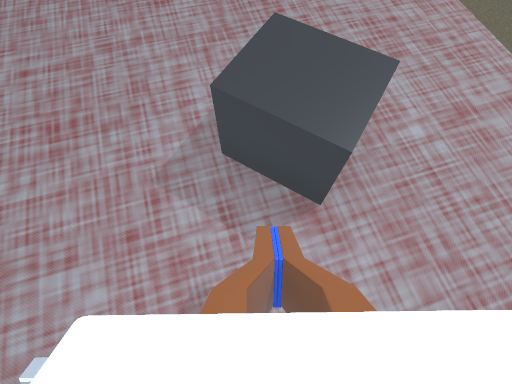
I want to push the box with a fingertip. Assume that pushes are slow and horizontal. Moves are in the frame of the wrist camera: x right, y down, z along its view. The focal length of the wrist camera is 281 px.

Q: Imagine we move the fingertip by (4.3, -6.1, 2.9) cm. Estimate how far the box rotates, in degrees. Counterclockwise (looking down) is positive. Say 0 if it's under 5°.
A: 34
